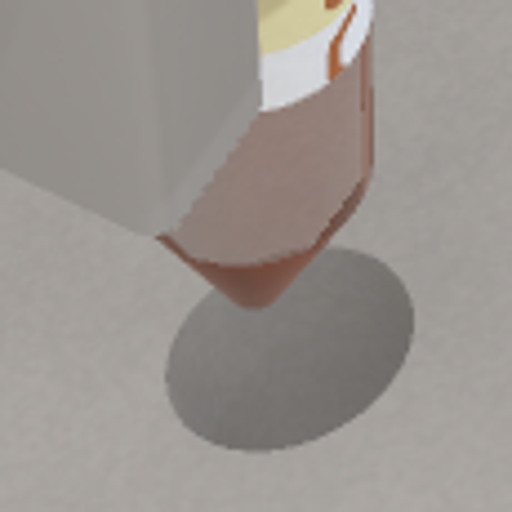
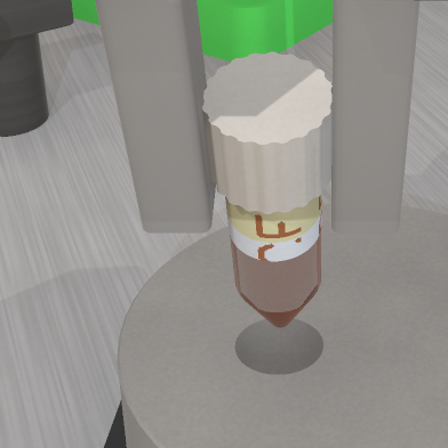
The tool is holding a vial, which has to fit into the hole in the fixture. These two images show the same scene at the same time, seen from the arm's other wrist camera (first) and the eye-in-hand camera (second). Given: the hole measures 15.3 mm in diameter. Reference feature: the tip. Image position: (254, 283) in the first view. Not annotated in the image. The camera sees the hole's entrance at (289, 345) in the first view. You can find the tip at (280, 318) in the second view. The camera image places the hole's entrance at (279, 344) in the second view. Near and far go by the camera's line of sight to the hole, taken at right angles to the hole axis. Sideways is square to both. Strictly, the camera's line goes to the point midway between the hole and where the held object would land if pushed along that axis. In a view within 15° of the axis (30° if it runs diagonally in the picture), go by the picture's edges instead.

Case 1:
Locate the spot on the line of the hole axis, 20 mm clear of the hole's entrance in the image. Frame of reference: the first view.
(179, 110)
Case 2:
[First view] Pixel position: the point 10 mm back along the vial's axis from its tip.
(247, 184)
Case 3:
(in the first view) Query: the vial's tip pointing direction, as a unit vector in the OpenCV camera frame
[-0.02, 0.68, 0.73]
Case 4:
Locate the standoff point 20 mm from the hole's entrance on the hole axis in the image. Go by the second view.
(278, 249)
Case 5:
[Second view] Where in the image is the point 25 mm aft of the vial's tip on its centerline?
(275, 229)
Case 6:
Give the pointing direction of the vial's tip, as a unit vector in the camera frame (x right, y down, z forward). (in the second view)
[-0.02, 0.68, 0.73]
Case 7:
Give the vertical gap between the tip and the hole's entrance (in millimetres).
5
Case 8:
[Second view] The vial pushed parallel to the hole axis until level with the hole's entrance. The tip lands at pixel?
(280, 342)
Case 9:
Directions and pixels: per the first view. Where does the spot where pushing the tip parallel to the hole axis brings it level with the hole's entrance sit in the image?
(280, 339)
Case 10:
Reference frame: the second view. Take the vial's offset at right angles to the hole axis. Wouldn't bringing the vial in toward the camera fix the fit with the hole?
Yes
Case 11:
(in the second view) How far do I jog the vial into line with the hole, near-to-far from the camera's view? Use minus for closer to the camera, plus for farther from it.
-1 mm
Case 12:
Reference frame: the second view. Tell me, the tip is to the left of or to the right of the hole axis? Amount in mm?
0 mm
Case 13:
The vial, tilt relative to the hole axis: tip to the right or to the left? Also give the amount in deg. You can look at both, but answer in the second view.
1° right
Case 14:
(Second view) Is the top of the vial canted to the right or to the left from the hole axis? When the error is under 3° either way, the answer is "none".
none
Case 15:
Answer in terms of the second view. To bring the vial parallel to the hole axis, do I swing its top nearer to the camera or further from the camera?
Further
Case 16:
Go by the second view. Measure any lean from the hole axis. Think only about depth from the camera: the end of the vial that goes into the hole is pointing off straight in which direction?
Away from the camera
